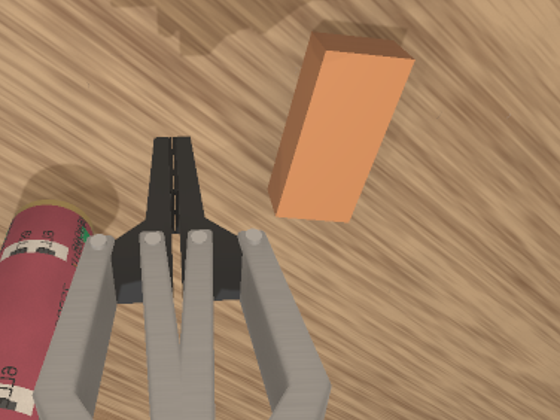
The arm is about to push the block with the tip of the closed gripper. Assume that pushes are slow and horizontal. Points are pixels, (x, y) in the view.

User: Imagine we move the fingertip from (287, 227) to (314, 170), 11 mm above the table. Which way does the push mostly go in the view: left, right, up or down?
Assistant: up

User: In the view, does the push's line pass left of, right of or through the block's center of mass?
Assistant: Through it

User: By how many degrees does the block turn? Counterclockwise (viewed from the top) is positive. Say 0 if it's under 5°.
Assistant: 0
